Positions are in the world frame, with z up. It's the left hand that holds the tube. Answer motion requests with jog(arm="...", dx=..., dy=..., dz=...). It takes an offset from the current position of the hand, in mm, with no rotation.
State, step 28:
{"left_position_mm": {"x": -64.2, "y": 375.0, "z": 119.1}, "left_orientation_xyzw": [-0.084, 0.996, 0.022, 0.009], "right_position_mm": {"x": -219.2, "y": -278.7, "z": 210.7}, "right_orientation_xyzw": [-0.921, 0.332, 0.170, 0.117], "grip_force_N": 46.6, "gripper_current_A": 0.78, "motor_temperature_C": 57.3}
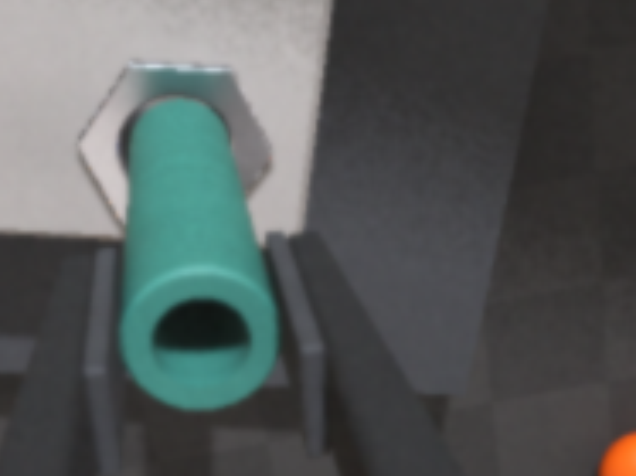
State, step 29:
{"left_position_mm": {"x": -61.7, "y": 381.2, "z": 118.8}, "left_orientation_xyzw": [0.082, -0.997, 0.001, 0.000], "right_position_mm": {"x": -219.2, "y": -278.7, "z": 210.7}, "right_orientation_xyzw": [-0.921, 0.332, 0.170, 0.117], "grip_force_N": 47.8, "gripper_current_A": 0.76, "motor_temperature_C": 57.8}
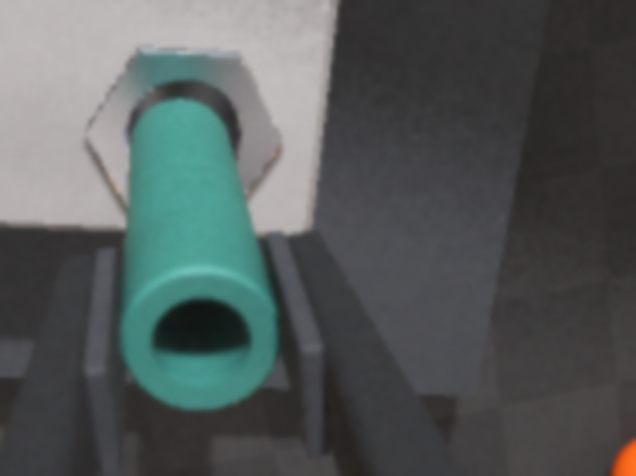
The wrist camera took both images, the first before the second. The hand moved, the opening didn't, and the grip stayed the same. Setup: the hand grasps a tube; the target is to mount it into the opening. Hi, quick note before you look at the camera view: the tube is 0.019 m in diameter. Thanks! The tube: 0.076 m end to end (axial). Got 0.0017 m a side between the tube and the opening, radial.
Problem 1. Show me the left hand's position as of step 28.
{"x": -64.2, "y": 375.0, "z": 119.1}
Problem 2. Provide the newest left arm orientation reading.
[0.082, -0.997, 0.001, 0.000]
